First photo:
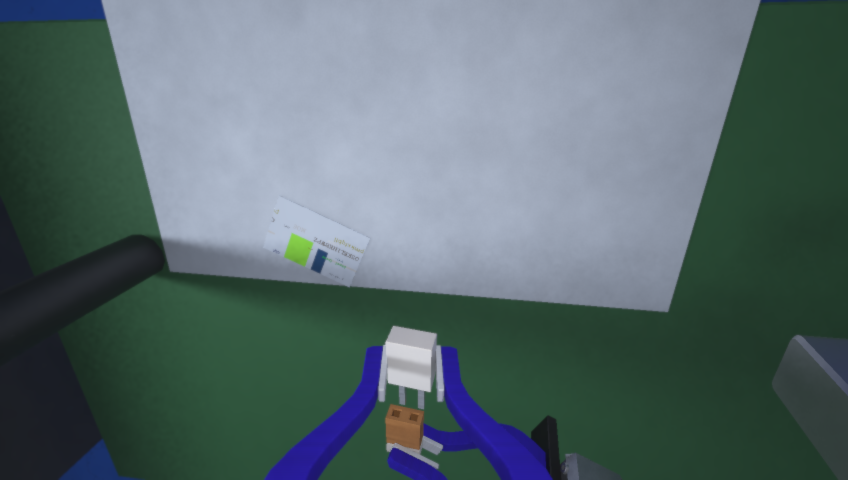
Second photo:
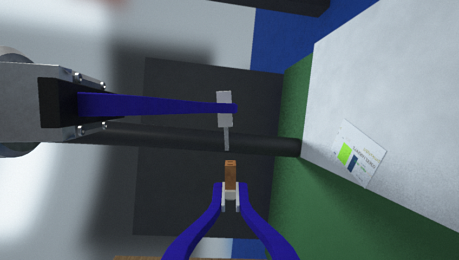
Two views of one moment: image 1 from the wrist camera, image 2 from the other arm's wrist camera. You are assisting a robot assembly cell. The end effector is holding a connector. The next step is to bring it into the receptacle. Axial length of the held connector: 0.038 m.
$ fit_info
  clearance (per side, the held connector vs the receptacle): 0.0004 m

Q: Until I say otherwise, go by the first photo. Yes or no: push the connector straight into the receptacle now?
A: No. Swing the connector's rear end 3 deg away from the viewer, pivoting on its tip. Shift the connector 3 mm to the left and 3 mm away from the viewer. Then slide it straight in.
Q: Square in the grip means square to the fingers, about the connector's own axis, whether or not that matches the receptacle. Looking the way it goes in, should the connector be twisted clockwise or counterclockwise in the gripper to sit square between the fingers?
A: It should be twisted counterclockwise in the gripper.
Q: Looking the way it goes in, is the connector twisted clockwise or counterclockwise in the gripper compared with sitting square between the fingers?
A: It's twisted clockwise in the gripper.
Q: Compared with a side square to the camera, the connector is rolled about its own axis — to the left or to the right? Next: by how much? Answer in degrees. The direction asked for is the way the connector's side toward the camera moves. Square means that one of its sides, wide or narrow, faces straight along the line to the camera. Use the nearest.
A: left, 16 deg
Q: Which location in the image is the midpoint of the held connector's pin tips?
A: (412, 404)
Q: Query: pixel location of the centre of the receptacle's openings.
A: (404, 414)
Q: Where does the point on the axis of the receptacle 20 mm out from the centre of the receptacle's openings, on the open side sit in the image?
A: (404, 381)
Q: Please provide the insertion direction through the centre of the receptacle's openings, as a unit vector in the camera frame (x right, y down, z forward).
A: [-0.02, 0.89, 0.46]
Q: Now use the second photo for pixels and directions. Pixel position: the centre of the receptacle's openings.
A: (230, 162)
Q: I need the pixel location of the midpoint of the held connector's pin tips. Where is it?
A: (227, 149)
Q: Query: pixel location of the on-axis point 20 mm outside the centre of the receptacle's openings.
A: (230, 134)
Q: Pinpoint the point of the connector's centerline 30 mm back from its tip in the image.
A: (224, 104)
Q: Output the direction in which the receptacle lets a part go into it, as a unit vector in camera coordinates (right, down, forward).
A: [0.00, 1.00, 0.10]
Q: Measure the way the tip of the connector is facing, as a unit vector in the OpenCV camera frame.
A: [0.05, 0.99, 0.10]
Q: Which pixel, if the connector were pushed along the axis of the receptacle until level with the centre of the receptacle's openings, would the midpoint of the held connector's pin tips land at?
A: (227, 164)
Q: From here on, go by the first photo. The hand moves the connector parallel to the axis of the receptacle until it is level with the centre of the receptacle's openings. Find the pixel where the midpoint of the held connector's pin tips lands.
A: (412, 420)
